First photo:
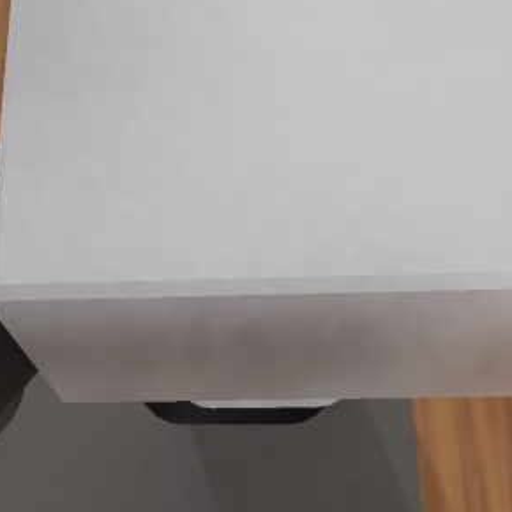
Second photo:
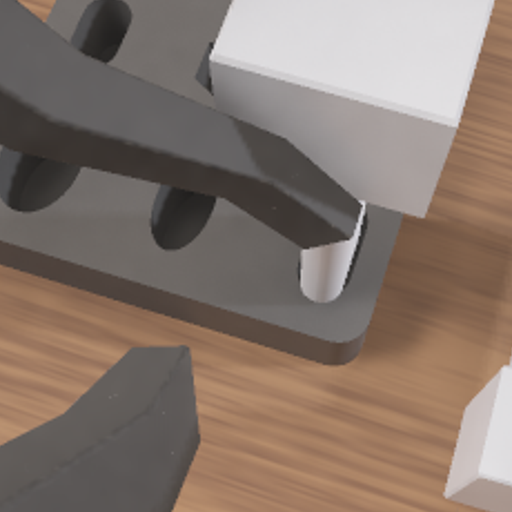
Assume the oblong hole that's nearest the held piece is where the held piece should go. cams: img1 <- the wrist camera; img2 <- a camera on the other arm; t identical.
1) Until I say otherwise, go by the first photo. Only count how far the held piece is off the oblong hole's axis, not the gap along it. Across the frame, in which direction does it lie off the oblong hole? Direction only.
right
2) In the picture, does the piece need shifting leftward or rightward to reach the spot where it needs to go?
It needs shifting leftward.
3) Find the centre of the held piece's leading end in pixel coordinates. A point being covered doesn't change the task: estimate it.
[263, 370]
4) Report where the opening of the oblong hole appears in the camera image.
[234, 376]
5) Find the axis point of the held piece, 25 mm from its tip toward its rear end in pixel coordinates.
[266, 335]
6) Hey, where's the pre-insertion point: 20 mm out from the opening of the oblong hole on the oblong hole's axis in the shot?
[233, 350]
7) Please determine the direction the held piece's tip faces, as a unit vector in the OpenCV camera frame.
[0.08, 0.42, 0.90]
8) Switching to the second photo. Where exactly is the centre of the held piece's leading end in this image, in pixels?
[330, 257]
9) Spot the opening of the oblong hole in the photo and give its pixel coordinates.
[333, 245]
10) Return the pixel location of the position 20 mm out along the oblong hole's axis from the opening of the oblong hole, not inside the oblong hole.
[336, 218]
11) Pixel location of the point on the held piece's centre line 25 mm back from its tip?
[334, 223]
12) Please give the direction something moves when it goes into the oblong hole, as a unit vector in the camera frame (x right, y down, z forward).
[-0.01, 0.26, 0.96]
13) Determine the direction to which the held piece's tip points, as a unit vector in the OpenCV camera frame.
[-0.01, 0.26, 0.96]
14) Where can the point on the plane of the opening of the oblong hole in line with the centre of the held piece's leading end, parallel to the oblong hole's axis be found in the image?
[329, 260]
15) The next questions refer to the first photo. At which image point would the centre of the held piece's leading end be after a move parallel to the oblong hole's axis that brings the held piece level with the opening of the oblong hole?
[263, 374]
